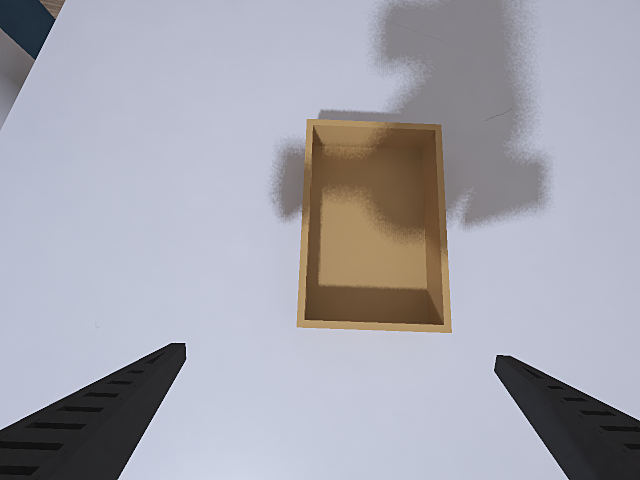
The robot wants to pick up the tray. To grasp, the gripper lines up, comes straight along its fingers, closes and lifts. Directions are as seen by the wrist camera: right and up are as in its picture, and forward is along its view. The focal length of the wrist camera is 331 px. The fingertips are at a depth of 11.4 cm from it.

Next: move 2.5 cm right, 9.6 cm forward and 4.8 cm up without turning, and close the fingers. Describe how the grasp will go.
It's held firmly, and lifts cleanly.

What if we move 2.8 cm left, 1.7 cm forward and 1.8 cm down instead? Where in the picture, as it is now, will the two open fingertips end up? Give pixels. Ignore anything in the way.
[131, 381] and [402, 392]

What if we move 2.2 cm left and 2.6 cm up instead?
[122, 274] and [431, 286]

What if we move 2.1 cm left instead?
[125, 351] and [435, 363]

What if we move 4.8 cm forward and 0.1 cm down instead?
[225, 319] and [443, 328]
